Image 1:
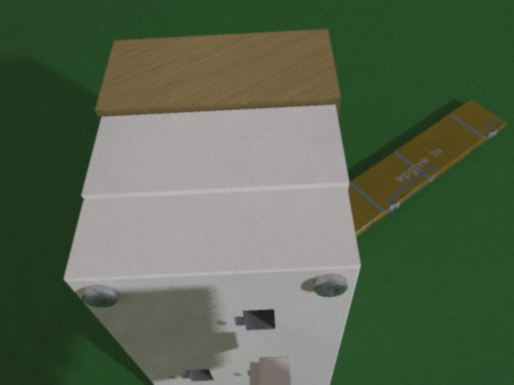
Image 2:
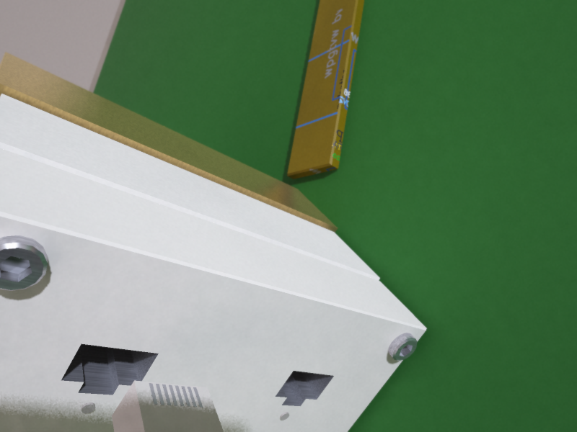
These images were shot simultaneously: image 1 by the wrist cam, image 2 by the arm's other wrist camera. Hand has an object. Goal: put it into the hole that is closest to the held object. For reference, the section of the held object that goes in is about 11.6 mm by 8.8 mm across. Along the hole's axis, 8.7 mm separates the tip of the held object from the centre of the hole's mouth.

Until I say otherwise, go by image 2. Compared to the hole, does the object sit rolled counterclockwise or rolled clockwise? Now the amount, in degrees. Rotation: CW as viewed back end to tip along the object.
Clockwise, 0.9°

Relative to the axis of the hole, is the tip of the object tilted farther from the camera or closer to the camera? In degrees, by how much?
Closer, 0.7°

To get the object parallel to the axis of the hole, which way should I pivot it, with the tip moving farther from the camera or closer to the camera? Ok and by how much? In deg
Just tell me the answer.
Farther, 0.7°
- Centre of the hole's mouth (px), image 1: (259, 320)
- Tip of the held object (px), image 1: (274, 364)
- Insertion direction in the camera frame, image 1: [-0.03, -0.80, 0.60]
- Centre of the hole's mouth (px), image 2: (111, 366)
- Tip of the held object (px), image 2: (161, 399)
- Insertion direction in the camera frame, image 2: [-0.43, -0.48, 0.76]
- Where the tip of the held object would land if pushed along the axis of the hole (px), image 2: (149, 355)
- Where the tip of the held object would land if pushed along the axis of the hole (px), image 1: (272, 327)
